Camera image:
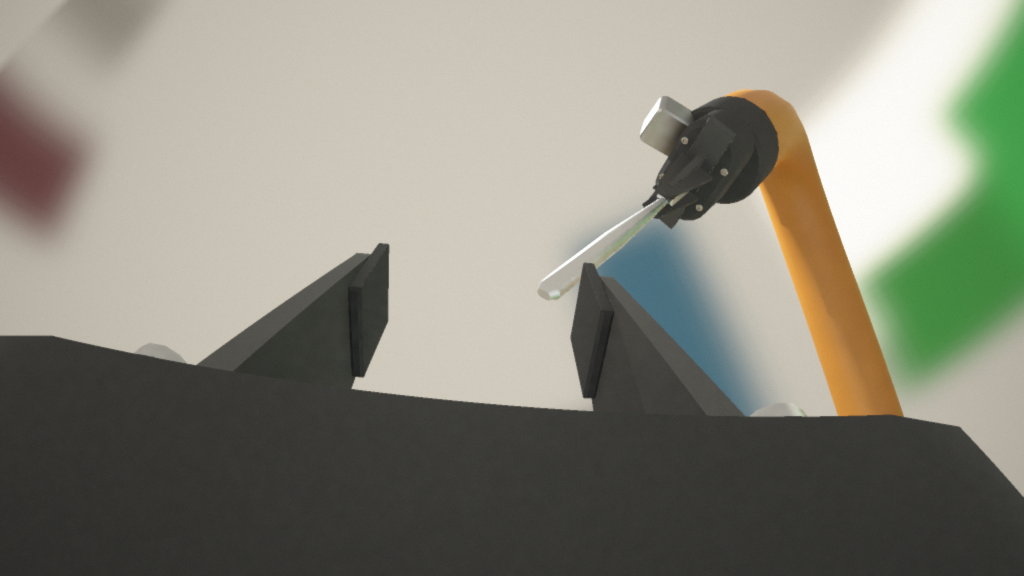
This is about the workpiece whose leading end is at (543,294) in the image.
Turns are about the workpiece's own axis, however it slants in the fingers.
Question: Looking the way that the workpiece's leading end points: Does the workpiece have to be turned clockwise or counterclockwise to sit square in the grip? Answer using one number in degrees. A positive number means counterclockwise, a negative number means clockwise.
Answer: 23
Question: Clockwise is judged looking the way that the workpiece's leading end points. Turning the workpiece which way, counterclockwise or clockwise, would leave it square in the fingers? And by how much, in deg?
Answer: 23° counterclockwise
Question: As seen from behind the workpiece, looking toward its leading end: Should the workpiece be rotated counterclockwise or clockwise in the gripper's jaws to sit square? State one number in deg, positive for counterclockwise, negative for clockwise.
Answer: 23
